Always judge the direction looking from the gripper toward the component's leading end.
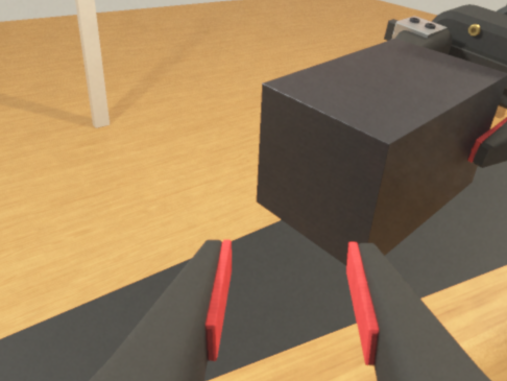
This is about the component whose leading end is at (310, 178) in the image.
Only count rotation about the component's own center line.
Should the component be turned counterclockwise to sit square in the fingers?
Yes
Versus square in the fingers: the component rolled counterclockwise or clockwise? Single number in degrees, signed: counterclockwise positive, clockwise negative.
-4
